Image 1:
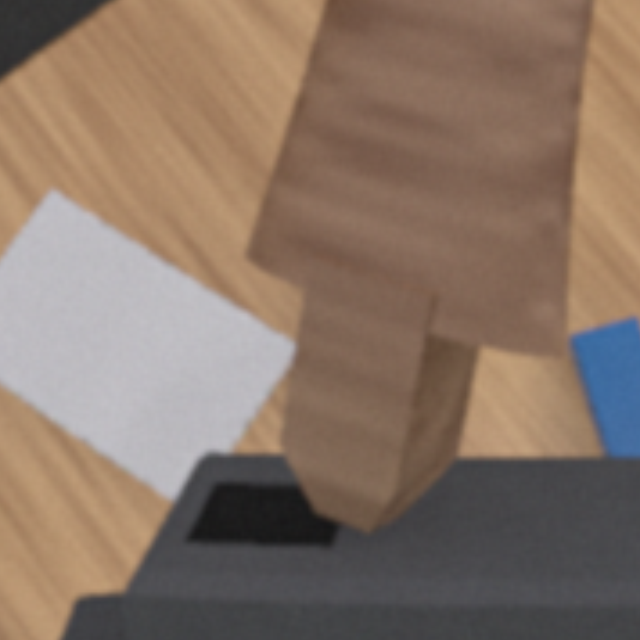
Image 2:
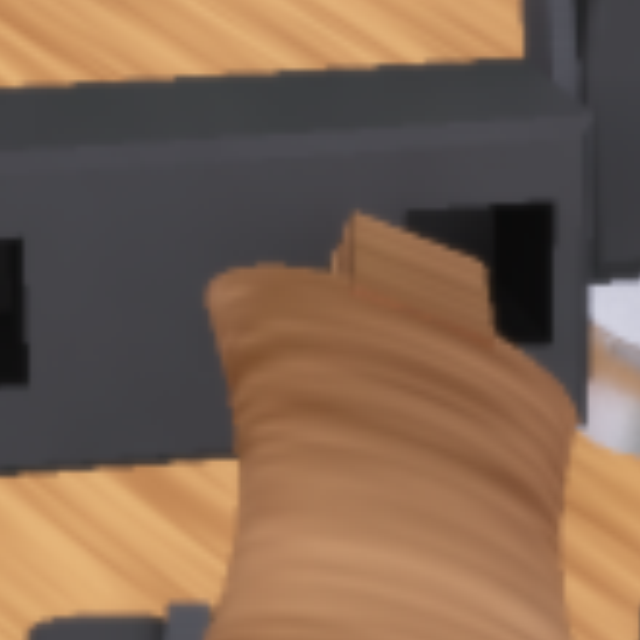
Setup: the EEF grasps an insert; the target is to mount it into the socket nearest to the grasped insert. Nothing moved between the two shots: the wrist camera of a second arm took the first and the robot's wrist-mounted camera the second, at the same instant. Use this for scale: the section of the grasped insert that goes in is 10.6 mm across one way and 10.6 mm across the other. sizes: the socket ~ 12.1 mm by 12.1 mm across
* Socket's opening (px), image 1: (271, 513)
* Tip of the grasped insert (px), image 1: (358, 513)
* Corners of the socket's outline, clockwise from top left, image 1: (215, 481), (353, 484), (333, 547), (183, 543)
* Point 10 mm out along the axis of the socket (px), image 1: (262, 400)
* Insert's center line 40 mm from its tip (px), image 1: (452, 22)
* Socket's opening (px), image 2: (480, 278)
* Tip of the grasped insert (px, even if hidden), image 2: (389, 271)
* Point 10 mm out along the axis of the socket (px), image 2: (514, 319)
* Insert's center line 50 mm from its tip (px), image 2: (404, 571)
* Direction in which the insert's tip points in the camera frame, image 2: [0.00, -0.26, 0.97]
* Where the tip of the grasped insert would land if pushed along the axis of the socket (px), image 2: (387, 267)
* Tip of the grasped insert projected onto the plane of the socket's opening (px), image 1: (359, 523)

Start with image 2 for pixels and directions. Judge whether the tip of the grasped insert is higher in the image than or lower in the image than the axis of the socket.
Higher

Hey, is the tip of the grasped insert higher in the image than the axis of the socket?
Yes

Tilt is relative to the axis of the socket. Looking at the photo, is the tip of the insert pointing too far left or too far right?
It's pointing too far right.

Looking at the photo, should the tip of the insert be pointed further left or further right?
It should be pointed further left.

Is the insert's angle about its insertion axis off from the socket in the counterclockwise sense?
No.

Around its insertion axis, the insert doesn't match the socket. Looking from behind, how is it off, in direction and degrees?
Clockwise by 23°

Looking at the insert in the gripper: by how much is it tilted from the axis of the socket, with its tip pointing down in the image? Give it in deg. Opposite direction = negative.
-3

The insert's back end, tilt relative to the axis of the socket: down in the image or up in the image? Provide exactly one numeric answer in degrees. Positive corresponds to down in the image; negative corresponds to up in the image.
+3

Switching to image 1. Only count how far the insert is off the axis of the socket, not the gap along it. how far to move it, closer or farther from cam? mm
farther, 2.9 mm
